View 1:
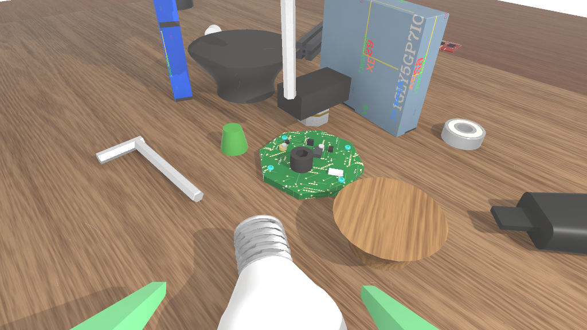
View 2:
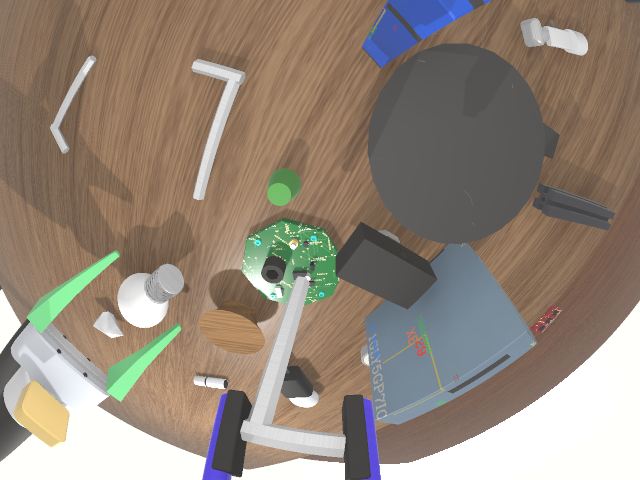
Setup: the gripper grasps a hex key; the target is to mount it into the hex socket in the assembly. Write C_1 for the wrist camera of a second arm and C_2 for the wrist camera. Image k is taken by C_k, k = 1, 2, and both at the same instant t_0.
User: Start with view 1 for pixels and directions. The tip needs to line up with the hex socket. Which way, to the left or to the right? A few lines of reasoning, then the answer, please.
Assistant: Tip at (289, 96), hex socket at (301, 153)
Gap along the axis ≈ 28.1 mm
Pushed straight in, it lands at (289, 130)
Its miss has a component of 13.2 px to the left
Scale that way ≈ 1.37 px/mm
Offset = 13.2 / 1.37 = 9.6 mm
=> Right
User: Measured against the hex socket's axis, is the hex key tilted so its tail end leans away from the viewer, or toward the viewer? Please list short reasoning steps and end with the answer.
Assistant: If it were straight, the hex key would be seen about 63° from end-on
It's seen about 58° from end-on
Its tail end leans 63 - 58 = 5° toward the viewer, so its tip points away from the viewer
=> Toward
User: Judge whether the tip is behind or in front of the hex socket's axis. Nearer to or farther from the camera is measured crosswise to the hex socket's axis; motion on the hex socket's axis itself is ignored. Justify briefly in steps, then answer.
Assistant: View 1: tip at (289, 96), hex socket at (301, 153)
View 2: tip at (302, 281), hex socket at (272, 274)
Let g be the gap along the axis, d the offset away from view 1's camera, and s the offset to the right in view 1
s ≈ -9.7 mm
In view 1 it looks 39.7 mm out along the axis: 0.8 g + 0.6 d + 0.02 s = 39.7
In view 2 it looks -1.4 mm out along the axis: 0.64 g - 0.47 d + 0.6 s = -1.4
Solving: g = 28.2 mm, d = 28.9 mm
=> Behind
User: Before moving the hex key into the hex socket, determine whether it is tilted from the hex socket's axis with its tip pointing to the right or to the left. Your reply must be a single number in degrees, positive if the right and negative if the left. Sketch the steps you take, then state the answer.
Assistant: Tip at (289, 96)
50 mm back along its center line: (288, 26)
If it were straight, that would be at (291, 23)
The difference has a component of 2.6 px to the left
At about 1.62 px/mm, that's 2.6 / 1.62 = 1.6 mm
Its tail end leans asin(1.6 / 50) = 2° that way, so its tip points to the right
=> +2
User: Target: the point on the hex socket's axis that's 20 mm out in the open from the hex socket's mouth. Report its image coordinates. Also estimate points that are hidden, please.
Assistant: (303, 128)
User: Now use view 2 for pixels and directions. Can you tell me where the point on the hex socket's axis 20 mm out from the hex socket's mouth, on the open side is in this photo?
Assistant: (266, 293)
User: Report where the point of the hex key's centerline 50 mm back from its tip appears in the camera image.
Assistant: (279, 355)
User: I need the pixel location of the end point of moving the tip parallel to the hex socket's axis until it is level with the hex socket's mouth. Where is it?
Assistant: (306, 253)
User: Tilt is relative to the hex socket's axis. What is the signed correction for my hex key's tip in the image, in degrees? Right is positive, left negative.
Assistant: -5°
